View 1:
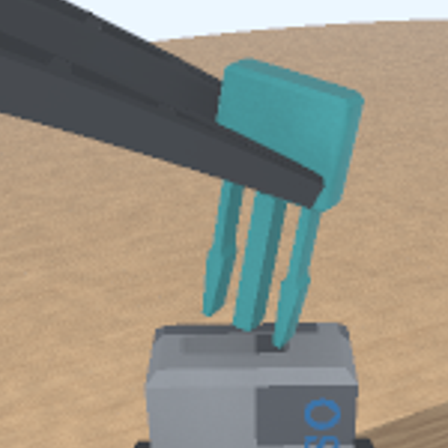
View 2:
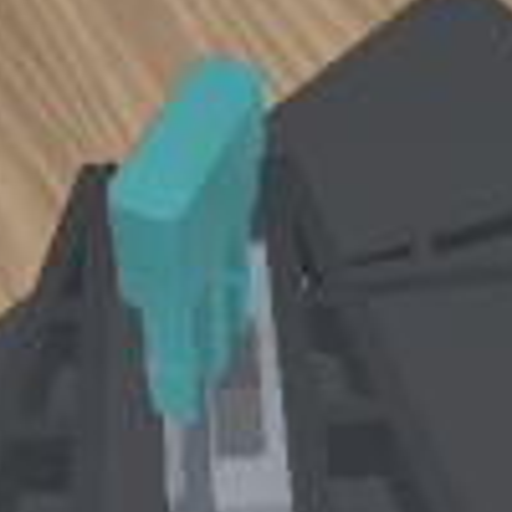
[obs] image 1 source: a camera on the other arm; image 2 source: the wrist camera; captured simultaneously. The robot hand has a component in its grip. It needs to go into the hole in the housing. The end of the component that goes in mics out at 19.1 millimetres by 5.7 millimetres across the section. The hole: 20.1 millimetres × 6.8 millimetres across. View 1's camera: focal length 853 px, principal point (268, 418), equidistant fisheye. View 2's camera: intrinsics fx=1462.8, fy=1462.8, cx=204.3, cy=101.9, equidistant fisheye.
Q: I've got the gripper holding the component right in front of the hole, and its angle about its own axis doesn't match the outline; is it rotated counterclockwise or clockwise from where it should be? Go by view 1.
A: It's rotated 29° clockwise from where it should be.
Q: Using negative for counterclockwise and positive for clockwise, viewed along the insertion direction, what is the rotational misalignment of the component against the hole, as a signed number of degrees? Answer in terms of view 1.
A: +29°
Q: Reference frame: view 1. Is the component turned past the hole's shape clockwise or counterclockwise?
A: clockwise
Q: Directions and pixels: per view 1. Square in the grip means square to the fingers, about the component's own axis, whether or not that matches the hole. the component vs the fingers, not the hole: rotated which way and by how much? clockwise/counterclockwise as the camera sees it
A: clockwise, 29°
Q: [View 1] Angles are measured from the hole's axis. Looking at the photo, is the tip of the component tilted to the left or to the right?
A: To the left.
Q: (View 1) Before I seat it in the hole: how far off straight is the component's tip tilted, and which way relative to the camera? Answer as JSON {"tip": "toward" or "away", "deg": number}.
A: {"tip": "away", "deg": 3}
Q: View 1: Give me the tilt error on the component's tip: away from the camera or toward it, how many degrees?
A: Away from the camera, 3°
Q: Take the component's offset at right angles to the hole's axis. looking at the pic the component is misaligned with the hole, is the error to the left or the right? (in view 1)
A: to the right
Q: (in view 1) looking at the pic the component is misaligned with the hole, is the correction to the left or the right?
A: to the left
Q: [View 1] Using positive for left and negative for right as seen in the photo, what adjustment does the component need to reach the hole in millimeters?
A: +2.5 mm
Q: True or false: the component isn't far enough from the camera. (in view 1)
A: False
